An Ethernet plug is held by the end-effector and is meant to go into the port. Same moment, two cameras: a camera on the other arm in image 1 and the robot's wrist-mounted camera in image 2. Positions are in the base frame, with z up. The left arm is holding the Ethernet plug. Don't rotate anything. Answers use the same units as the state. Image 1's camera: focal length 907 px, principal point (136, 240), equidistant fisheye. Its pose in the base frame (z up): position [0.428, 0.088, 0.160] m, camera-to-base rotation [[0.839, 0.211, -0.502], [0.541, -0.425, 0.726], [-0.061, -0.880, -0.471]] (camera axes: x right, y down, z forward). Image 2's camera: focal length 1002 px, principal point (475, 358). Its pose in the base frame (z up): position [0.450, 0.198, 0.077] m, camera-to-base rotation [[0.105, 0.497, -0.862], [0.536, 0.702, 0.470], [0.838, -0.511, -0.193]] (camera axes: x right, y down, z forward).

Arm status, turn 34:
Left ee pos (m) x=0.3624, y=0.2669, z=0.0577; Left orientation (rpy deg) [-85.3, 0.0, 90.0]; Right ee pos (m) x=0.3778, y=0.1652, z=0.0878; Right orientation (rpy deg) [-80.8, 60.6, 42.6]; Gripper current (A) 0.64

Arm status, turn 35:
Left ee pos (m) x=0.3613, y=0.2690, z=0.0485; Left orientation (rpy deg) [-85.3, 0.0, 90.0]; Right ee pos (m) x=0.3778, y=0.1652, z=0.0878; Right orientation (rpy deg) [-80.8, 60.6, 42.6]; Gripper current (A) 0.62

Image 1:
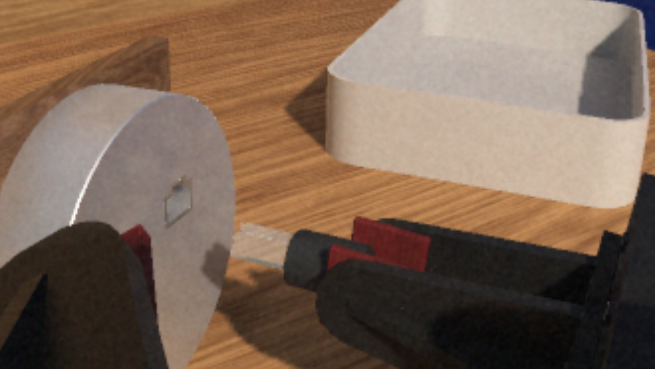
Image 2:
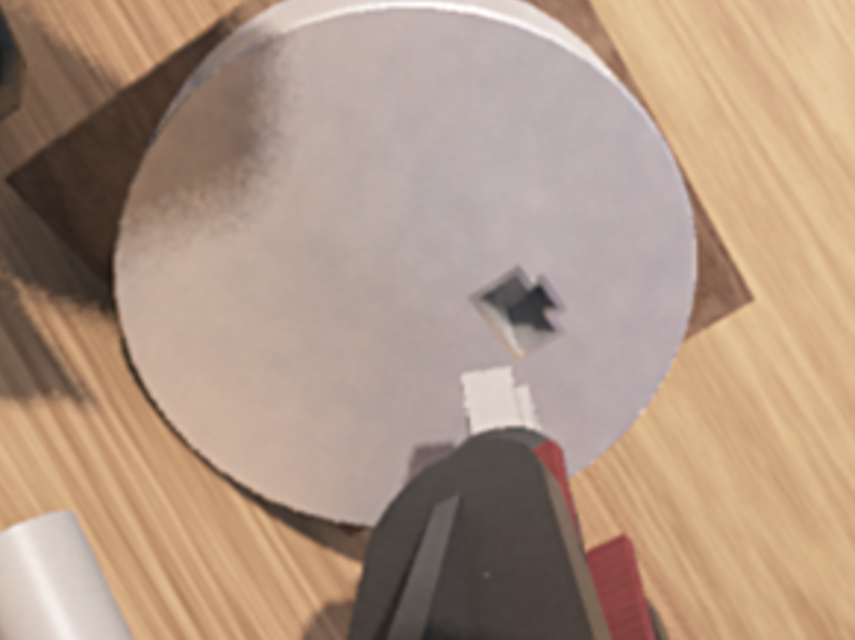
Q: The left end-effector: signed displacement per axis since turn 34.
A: x=-0.0011, y=0.0021, z=-0.0092

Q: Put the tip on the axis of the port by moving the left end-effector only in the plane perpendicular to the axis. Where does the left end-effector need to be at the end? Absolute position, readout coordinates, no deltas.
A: x=0.3613, y=0.2688, z=0.0562

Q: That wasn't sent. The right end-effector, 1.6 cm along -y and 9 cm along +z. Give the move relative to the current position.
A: x=0.0000, y=-0.0160, z=0.0900
